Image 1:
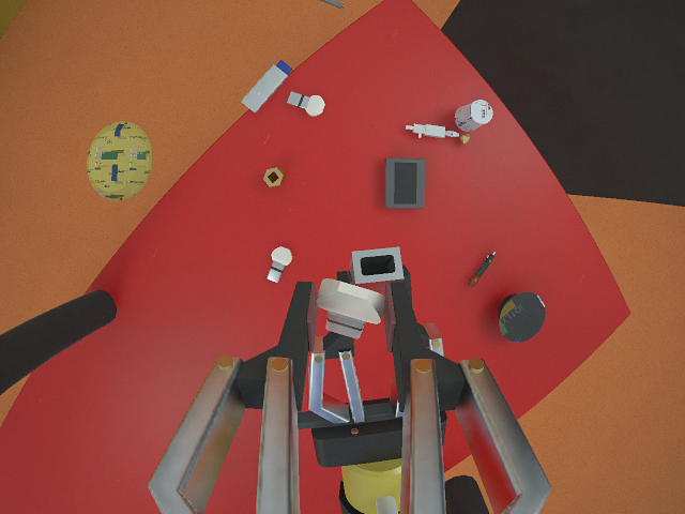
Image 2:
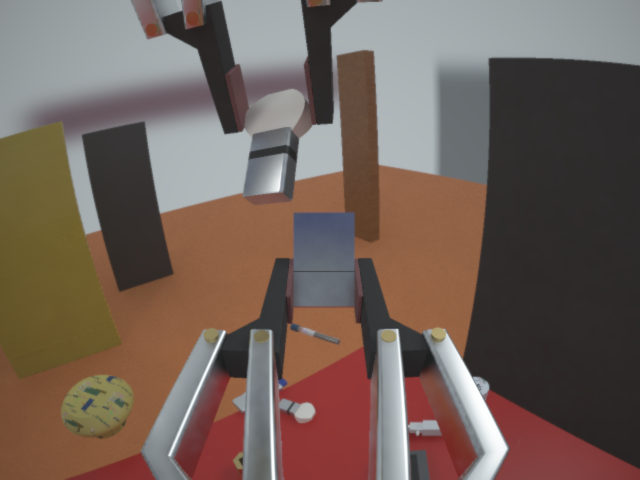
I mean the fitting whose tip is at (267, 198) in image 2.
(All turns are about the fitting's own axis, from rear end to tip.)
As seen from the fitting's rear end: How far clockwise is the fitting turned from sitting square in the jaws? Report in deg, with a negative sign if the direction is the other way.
16

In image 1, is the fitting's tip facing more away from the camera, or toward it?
Away

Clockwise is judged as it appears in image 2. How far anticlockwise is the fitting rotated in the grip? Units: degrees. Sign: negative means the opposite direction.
16
